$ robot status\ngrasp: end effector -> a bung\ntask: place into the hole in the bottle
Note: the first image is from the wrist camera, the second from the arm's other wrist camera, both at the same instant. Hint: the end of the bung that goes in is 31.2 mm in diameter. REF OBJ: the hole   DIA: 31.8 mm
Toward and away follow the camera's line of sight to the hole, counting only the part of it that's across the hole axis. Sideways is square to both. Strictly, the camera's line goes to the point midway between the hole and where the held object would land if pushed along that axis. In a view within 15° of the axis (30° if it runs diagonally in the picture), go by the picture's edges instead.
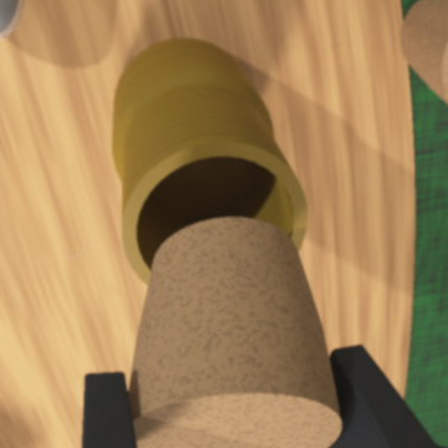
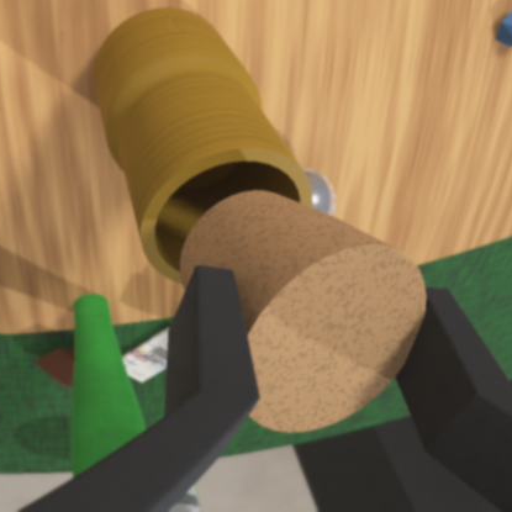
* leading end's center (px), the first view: [225, 267]
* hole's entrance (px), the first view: [216, 230]
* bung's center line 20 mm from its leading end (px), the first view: [230, 363]
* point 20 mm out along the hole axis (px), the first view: [231, 290]
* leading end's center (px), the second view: [245, 255]
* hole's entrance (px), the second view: [229, 223]
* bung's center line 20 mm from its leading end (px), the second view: [295, 303]
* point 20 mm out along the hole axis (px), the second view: [259, 290]
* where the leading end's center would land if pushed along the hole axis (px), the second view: [229, 219]
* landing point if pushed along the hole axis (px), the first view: [217, 235]
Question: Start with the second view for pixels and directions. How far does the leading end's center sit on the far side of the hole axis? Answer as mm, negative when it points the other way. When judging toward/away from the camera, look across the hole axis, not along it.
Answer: -1.2
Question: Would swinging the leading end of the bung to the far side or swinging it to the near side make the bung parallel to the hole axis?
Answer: near side
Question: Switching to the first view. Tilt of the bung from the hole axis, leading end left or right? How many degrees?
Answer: right, 8°
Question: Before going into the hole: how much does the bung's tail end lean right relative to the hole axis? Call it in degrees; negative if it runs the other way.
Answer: -8
